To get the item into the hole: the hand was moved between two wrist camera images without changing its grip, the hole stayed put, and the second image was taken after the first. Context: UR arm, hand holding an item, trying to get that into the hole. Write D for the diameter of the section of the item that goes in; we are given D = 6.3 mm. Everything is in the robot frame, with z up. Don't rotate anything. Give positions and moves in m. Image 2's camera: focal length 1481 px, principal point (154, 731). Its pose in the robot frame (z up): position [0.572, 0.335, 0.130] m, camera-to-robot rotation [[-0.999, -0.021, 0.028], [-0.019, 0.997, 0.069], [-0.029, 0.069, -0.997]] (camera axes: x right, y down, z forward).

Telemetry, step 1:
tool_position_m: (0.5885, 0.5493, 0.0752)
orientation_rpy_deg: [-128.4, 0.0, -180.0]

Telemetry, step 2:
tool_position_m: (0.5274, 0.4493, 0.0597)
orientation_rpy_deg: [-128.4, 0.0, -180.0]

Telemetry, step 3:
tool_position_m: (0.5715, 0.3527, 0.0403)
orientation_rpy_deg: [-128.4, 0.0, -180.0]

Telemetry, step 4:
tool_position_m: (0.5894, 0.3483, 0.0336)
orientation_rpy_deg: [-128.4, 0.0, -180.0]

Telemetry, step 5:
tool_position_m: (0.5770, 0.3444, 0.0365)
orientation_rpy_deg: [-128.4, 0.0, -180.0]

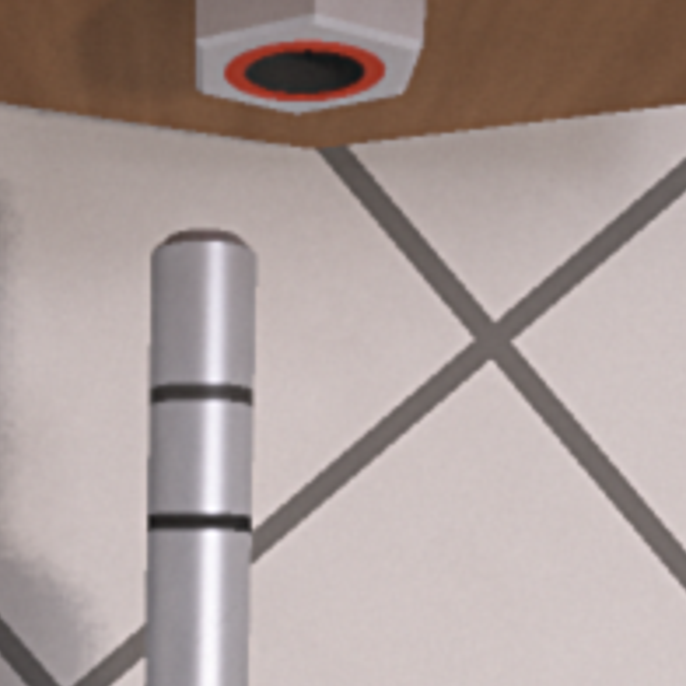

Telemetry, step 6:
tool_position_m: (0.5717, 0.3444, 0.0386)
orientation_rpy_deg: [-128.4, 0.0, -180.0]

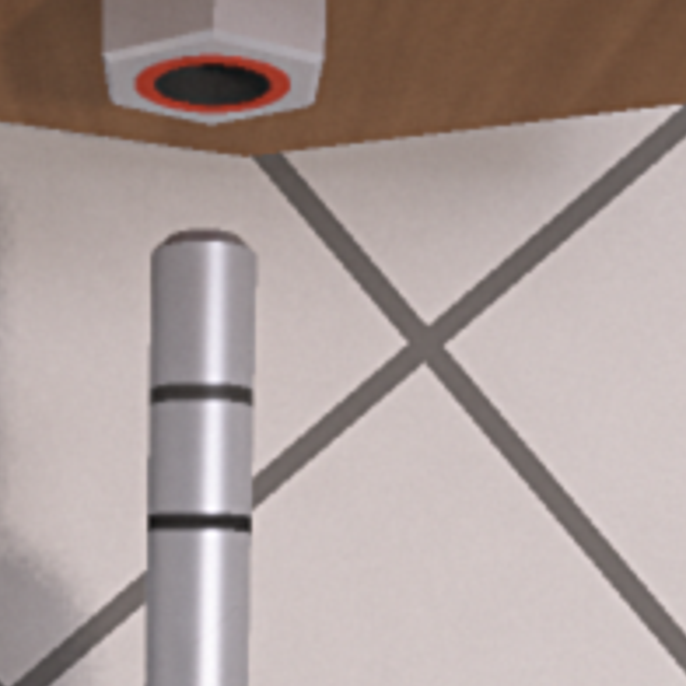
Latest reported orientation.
[-128.4, 0.0, -180.0]

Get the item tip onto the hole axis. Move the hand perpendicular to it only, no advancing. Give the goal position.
(0.5714, 0.3444, 0.0385)
